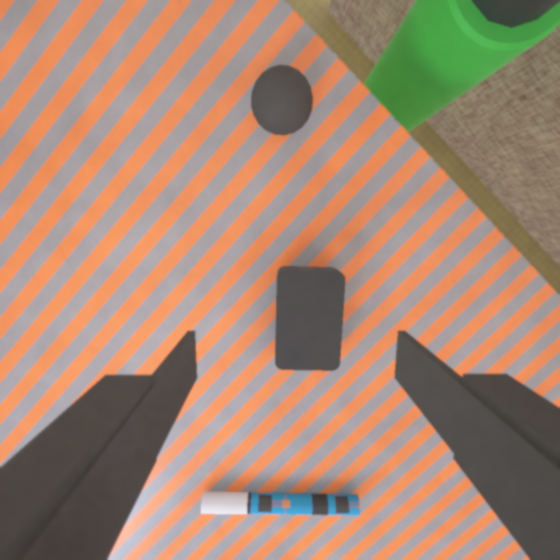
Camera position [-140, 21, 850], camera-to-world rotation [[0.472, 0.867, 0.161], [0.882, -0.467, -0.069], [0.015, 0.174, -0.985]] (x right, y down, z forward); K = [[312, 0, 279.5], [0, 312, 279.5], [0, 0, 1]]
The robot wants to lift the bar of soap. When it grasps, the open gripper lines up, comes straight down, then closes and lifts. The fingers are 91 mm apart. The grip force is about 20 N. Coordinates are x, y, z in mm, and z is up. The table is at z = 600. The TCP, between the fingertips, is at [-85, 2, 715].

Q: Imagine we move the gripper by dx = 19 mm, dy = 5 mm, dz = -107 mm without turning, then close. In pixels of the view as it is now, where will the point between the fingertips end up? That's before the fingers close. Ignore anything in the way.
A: [303, 315]

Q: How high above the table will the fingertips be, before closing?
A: 8 mm

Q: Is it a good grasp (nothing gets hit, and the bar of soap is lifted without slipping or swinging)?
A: Yes.

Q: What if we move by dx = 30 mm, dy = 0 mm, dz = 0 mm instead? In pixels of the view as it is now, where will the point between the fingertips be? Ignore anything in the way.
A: [325, 406]

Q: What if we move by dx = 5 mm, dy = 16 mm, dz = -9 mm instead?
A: [328, 339]

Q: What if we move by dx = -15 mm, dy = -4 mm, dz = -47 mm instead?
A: [274, 303]

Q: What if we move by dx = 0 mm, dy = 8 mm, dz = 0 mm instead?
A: [312, 345]
